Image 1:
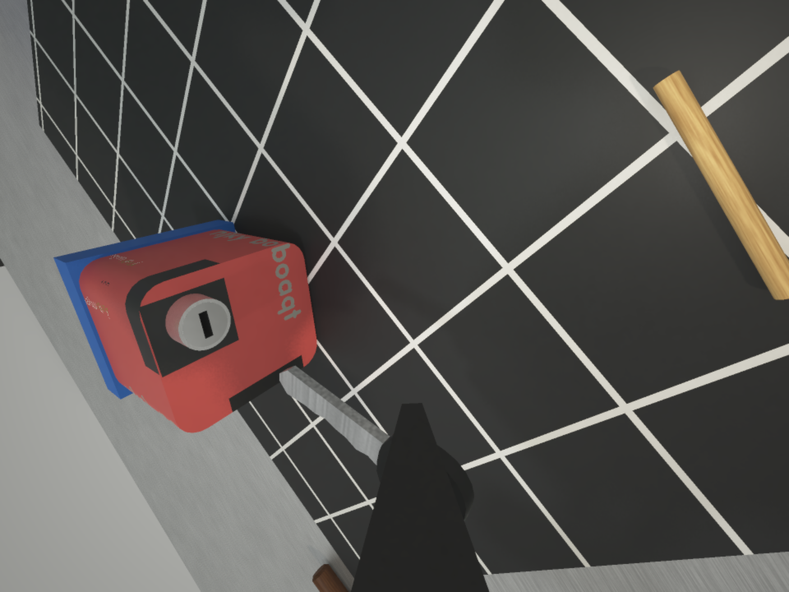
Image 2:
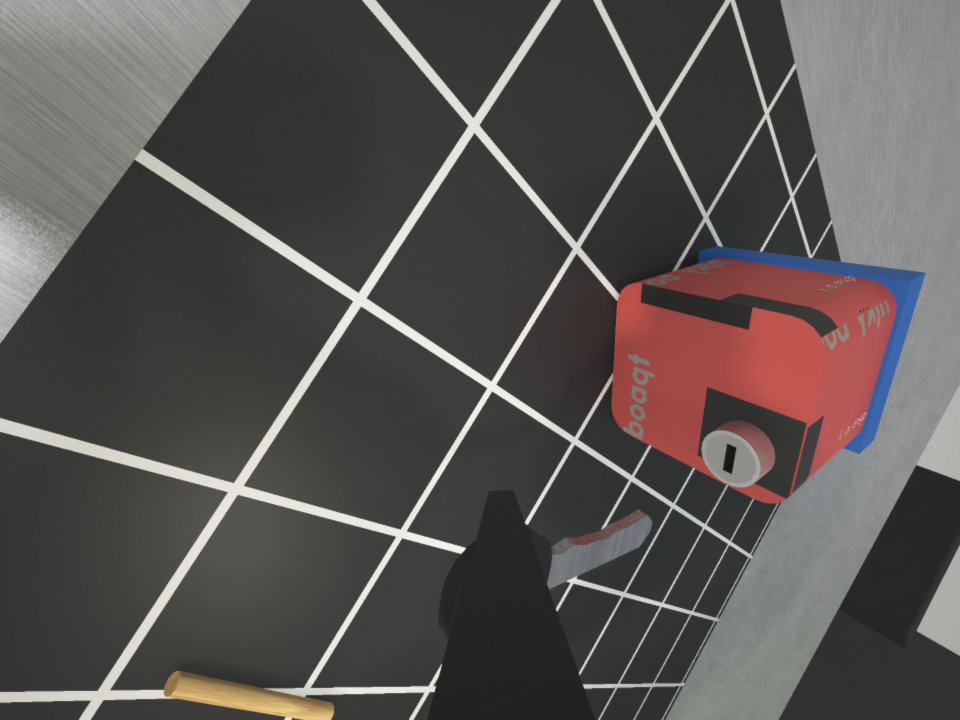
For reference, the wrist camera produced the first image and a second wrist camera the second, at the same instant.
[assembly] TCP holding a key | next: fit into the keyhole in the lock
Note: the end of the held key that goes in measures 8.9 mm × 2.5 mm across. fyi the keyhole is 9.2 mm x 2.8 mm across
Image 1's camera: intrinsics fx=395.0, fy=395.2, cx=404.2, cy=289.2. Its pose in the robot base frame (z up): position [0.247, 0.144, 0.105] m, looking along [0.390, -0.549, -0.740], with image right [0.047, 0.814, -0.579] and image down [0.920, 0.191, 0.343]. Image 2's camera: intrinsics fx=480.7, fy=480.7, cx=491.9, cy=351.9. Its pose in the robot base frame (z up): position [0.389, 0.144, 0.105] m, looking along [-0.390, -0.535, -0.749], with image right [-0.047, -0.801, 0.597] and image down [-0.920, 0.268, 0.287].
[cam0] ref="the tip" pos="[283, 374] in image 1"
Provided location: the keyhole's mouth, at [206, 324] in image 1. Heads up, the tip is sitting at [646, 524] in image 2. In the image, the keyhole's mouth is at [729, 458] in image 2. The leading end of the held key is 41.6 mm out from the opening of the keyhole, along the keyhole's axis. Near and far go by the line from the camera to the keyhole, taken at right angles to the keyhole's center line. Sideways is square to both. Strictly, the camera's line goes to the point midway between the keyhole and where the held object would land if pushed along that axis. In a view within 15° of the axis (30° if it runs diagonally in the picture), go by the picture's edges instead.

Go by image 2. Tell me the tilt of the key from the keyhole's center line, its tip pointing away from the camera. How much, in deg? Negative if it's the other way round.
13
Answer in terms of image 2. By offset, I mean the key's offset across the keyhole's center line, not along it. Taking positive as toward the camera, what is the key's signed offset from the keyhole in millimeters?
+3 mm
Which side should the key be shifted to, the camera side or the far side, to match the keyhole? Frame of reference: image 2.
The far side, 3 mm.
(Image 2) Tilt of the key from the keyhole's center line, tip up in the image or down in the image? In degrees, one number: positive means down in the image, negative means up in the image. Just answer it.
8
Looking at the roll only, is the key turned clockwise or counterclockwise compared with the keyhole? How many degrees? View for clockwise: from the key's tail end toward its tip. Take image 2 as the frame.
0°
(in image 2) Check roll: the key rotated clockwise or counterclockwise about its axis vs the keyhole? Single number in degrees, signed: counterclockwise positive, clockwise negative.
0
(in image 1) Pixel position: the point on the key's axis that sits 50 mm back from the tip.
[441, 497]
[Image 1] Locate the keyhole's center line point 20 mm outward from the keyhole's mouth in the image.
[242, 340]
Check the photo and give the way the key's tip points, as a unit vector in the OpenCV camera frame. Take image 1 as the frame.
[-0.80, -0.42, 0.44]
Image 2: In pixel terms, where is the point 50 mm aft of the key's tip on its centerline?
[475, 597]
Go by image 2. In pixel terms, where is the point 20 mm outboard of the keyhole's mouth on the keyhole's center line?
[689, 488]
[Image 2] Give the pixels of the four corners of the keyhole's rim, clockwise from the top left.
[727, 443], [736, 447], [731, 474], [722, 469]
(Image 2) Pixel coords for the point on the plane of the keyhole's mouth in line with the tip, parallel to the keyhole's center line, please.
[739, 455]
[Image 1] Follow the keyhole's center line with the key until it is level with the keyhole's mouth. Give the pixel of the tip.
[200, 334]
